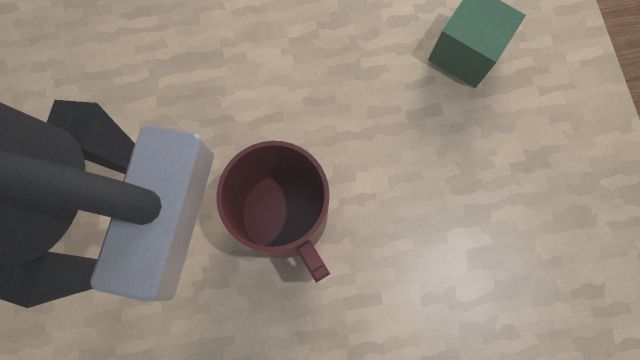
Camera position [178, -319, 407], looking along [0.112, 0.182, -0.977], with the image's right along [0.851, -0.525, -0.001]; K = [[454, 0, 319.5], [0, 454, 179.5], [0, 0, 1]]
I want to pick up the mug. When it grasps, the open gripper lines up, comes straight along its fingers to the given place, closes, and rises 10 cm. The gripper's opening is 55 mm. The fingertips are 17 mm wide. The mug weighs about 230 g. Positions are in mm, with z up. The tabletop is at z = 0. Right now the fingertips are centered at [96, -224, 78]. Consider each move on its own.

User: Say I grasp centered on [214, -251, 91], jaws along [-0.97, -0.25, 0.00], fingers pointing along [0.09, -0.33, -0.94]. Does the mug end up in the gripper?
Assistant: Yes.

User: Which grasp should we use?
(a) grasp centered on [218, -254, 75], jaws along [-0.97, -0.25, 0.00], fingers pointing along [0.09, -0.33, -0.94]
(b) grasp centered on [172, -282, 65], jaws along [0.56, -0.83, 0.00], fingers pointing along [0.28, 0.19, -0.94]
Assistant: (a)

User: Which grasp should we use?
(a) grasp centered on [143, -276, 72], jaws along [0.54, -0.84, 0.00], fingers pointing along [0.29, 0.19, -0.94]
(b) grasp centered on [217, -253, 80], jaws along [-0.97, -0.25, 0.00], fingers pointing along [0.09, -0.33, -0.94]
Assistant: (b)

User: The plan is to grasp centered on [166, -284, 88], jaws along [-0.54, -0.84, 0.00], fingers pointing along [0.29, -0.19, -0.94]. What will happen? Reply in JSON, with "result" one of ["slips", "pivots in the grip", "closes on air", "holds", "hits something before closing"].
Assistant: {"result": "holds"}

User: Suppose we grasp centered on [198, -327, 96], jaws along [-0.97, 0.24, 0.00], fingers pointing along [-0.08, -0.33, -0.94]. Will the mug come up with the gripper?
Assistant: No

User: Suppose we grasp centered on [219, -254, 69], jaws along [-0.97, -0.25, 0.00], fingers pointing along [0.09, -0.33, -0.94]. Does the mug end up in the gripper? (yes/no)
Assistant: yes
